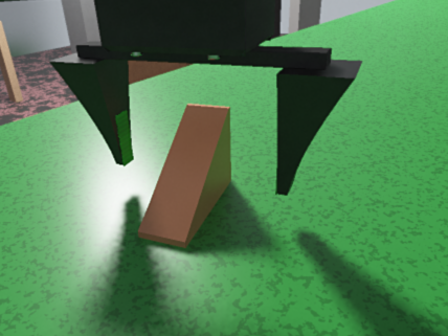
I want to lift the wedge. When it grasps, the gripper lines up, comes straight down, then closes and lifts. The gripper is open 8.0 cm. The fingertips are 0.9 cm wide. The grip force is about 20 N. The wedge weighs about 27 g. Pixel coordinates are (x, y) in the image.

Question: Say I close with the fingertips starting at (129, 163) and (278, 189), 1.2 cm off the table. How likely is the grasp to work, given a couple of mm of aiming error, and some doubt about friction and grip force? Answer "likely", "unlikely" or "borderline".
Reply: likely
